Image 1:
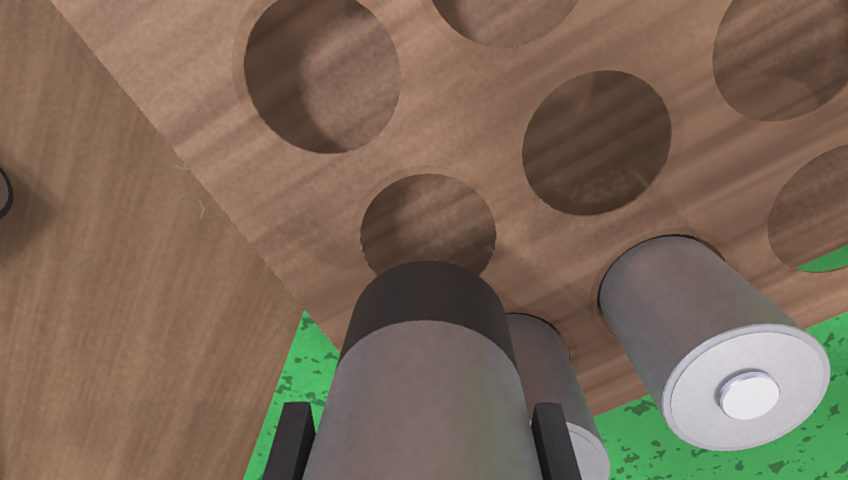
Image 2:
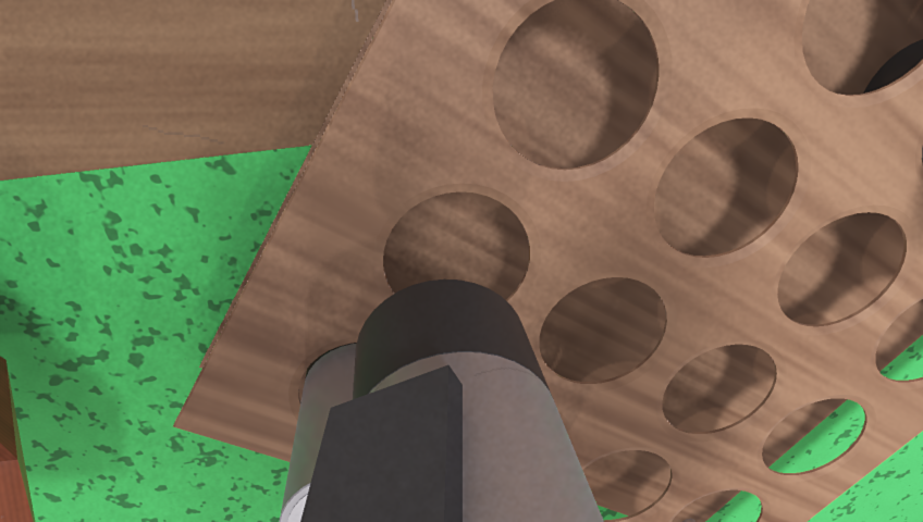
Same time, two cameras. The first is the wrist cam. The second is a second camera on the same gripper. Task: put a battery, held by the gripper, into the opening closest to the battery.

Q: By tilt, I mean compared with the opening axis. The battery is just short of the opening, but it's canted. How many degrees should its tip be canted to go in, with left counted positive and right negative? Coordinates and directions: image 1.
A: +2°

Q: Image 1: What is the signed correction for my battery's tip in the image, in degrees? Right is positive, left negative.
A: -2°

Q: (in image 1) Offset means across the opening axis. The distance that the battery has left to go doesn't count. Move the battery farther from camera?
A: No

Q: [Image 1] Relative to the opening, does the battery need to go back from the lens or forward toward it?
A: Forward toward the lens, 5.8 mm.

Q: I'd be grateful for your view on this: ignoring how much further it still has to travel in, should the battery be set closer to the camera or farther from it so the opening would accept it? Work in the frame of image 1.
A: closer
